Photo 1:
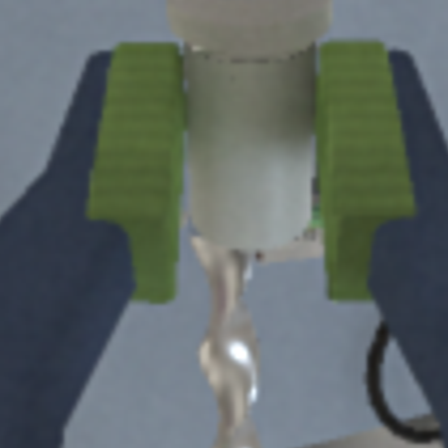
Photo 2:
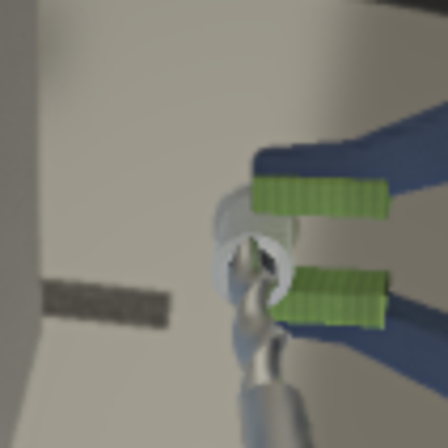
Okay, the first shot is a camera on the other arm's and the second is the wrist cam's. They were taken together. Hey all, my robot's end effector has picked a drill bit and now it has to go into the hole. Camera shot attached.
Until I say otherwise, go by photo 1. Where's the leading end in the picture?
[221, 230]

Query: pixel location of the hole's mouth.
[250, 212]

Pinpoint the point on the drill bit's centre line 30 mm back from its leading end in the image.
[231, 408]

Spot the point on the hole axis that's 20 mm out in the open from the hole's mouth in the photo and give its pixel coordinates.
[251, 332]

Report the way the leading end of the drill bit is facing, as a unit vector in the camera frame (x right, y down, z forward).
[-0.03, -0.92, -0.40]

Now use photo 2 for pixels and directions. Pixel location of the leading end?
[249, 259]

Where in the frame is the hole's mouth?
[251, 273]

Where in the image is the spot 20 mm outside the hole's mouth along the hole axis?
[247, 318]

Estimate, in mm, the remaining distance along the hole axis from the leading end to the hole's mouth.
2.8 mm

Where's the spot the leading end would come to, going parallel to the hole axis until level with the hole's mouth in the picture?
[250, 253]

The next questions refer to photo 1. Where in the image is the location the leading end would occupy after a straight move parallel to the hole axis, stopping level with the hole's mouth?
[221, 212]

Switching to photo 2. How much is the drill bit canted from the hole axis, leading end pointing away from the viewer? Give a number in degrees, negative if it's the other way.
-1

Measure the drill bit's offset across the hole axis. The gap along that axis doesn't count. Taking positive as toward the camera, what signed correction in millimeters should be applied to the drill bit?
-3.5 mm

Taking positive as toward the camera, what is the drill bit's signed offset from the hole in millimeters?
+3.5 mm

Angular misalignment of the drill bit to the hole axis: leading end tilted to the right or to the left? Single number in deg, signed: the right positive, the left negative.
-5

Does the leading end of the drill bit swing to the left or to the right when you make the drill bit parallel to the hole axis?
Right
